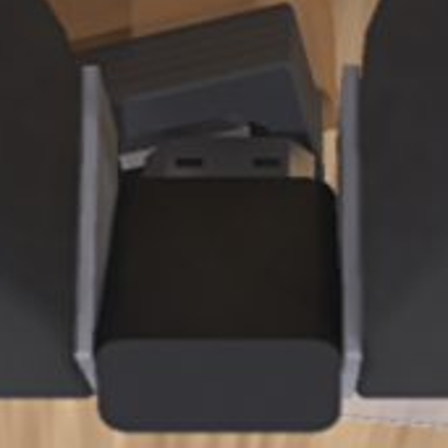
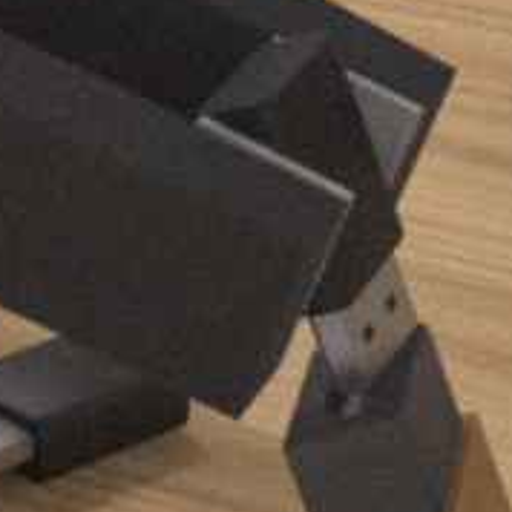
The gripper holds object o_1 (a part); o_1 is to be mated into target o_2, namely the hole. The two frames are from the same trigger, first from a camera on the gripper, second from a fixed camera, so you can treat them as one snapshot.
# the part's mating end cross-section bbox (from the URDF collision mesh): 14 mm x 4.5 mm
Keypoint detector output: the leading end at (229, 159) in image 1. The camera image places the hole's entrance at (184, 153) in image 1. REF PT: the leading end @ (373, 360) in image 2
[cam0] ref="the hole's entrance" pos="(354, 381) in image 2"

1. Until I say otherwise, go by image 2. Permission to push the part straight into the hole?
No. Turn the part 14 degrees anticlockwise, as seen from its rear end. Shift the part 2.3 mm to the left and 3.0 mm toward the viewer. Then push it straight in.
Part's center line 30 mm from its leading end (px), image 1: (218, 382)
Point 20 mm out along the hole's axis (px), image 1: (171, 291)
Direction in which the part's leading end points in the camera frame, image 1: [0.02, -0.59, 0.81]
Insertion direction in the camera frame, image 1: [0.02, -0.59, 0.81]
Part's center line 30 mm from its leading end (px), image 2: (267, 77)
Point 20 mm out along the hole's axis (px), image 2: (284, 194)
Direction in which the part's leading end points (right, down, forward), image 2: [0.38, 0.87, 0.32]
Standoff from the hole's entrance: 0.1 mm
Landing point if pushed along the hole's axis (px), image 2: (373, 362)
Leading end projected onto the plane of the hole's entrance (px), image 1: (229, 158)
